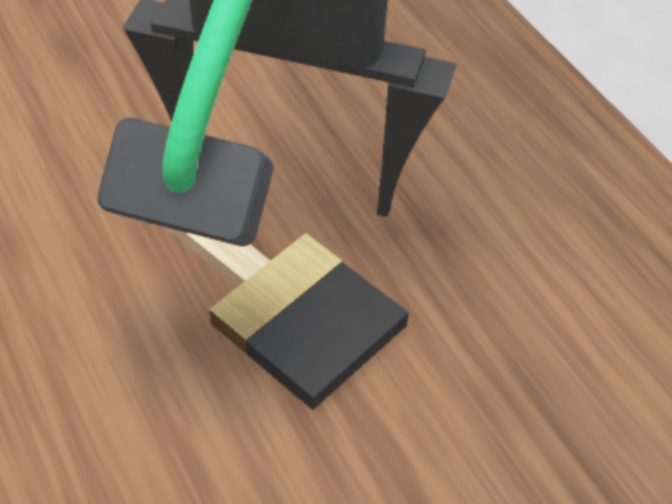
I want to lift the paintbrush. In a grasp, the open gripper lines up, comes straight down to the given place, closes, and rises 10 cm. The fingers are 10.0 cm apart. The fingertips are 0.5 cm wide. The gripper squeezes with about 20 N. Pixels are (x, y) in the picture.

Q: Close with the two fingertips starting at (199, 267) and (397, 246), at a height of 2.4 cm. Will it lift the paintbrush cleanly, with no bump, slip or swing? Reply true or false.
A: false
